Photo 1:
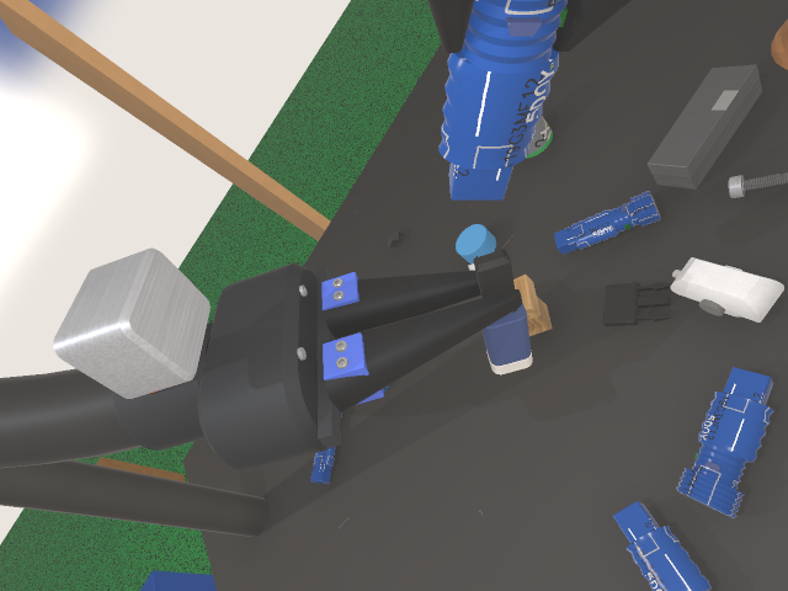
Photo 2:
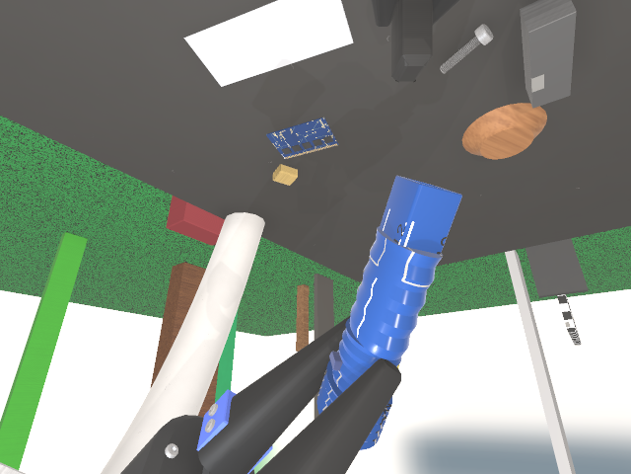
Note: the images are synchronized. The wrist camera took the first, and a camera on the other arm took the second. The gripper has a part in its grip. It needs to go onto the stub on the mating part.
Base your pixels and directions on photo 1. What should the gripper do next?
Swing the part's rear end 16 deg to the left and 13 deg further from the camera, pivoting on its leading end. Twist it 10 deg anticlockwise, as seen from its rear end. Move the part 0.8 mm to the right and 4.6 mm nearer to the camera. Then slide it straight on.

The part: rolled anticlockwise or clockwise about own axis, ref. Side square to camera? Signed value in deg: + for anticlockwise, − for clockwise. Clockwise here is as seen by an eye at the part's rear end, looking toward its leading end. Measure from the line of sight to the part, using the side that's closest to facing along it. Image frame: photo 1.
14
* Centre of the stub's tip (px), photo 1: (491, 256)
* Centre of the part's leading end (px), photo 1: (475, 186)
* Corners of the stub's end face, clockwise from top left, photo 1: (475, 256), (502, 247), (507, 257), (479, 266)
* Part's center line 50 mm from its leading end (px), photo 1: (507, 40)
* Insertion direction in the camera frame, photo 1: [0.29, 0.63, 0.72]
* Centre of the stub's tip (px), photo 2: (410, 74)
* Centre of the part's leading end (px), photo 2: (427, 184)
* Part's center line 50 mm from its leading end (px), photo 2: (373, 340)
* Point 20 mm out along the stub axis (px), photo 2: (410, 147)
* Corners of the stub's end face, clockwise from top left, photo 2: (405, 64), (427, 64), (415, 82), (395, 82)
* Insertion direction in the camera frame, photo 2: [0.00, -1.00, -0.01]
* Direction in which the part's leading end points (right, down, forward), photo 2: [0.26, -0.93, -0.25]
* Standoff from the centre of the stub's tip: 30.1 mm
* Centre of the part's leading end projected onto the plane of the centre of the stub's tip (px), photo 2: (427, 74)
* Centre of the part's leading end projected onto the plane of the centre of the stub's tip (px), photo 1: (487, 249)
